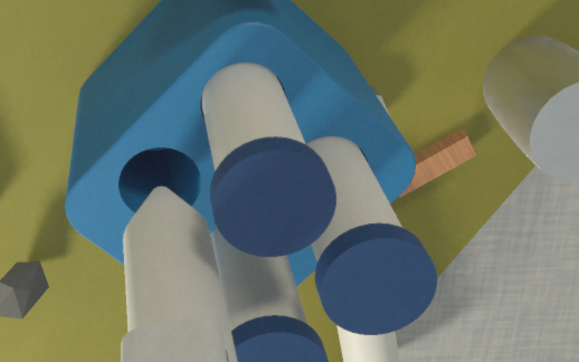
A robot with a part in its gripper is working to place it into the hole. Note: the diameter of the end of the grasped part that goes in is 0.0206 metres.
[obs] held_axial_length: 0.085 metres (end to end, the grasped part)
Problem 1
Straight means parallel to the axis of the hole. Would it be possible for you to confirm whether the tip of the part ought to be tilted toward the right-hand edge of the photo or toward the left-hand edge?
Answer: It ought to be tilted toward the right-hand edge.
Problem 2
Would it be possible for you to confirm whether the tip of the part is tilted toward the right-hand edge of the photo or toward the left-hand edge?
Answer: It is tilted toward the left-hand edge.
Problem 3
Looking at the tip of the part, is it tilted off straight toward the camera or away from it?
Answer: Toward
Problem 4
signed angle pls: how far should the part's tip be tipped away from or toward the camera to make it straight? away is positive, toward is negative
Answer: +2°
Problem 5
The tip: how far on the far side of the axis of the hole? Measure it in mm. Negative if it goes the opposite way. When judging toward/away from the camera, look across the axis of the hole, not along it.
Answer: +1.0
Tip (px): [160, 194]
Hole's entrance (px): [160, 184]
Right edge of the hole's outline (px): [201, 180]
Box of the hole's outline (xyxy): [118, 147, 201, 219]
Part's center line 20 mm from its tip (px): [167, 242]
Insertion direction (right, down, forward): [-0.06, -0.38, 0.92]
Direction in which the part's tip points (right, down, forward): [-0.09, -0.41, 0.91]
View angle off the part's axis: 34°
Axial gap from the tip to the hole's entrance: 3.6 mm
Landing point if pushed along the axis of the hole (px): [160, 187]
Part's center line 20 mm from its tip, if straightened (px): [164, 240]
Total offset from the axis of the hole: 1.0 mm
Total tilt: 3°
